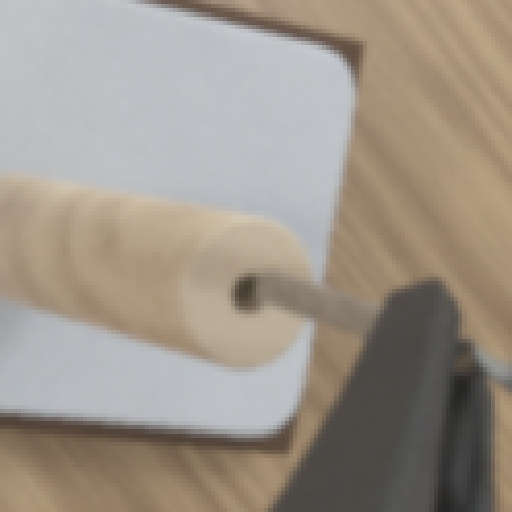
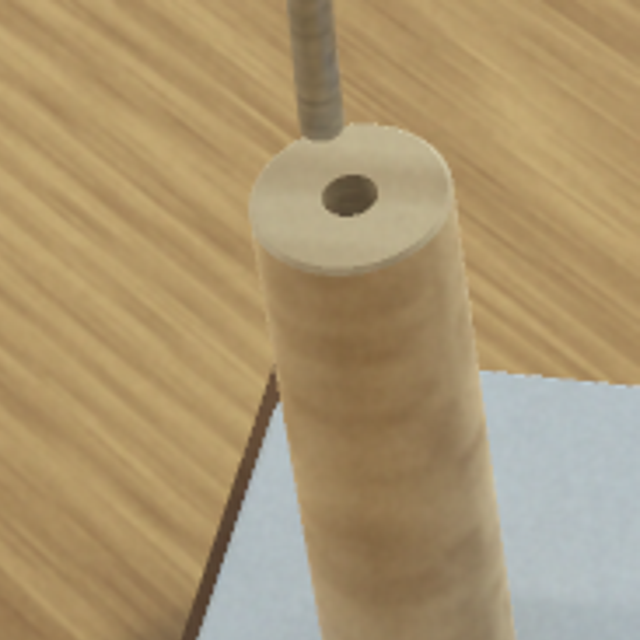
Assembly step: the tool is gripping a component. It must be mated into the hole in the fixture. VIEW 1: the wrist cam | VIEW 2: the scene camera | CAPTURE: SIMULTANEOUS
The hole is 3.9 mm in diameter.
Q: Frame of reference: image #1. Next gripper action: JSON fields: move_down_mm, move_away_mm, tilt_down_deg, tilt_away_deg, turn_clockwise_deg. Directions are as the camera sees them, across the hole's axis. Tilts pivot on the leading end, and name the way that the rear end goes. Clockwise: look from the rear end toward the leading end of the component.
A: {"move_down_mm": 1.1, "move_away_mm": 1.8, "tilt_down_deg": -4, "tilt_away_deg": -4, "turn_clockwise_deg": 0}
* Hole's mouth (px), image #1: (250, 293)
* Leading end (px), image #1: (268, 285)
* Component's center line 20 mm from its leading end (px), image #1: (406, 335)
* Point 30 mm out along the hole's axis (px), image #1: (443, 340)
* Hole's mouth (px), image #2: (349, 195)
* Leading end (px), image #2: (322, 127)
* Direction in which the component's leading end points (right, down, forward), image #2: [0.22, 0.51, 0.83]
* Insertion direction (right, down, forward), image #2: [0.26, 0.58, 0.77]
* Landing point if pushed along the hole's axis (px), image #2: (330, 180)
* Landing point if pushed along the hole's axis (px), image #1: (237, 278)
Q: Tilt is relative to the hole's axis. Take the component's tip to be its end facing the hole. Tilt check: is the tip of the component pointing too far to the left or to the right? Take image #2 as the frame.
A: left
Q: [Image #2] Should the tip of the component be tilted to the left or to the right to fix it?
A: The tip should be tilted to the right.
